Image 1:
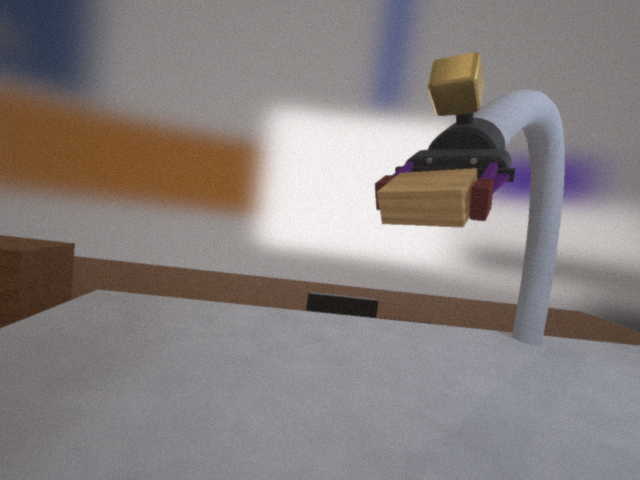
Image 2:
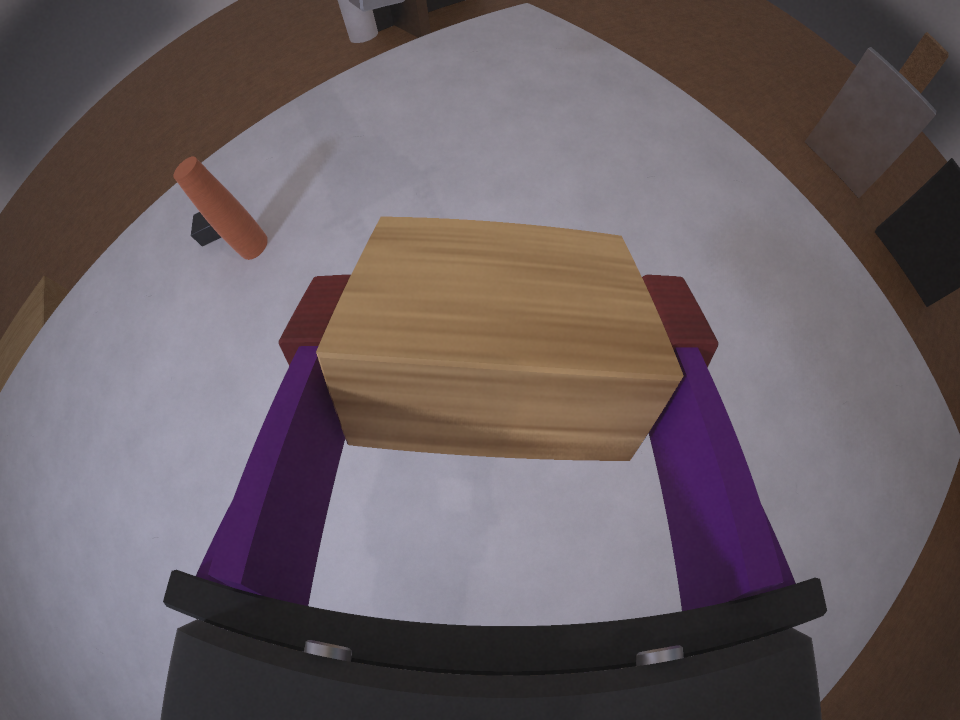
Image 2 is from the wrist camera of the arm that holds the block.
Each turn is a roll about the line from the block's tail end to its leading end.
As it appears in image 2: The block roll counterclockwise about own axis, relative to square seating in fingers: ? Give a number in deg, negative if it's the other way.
-5.1
